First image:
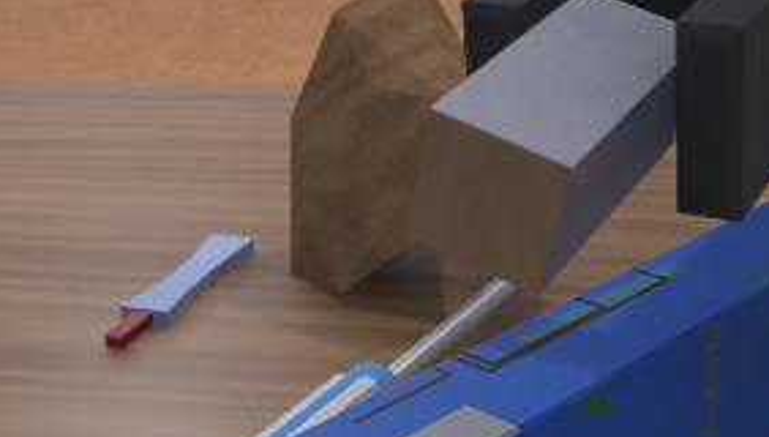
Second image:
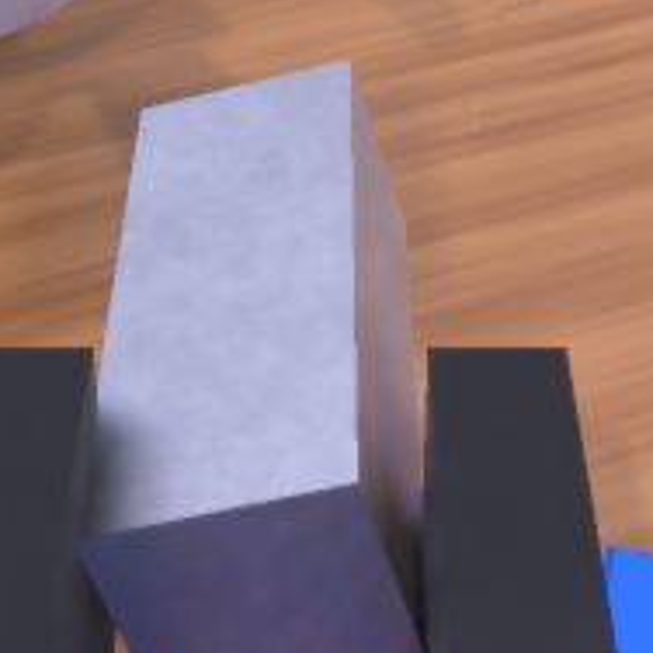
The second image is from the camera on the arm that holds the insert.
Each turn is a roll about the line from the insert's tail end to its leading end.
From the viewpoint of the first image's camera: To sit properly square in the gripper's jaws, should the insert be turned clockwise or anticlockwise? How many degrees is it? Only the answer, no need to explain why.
16.0 deg anticlockwise

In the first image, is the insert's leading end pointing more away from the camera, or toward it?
toward
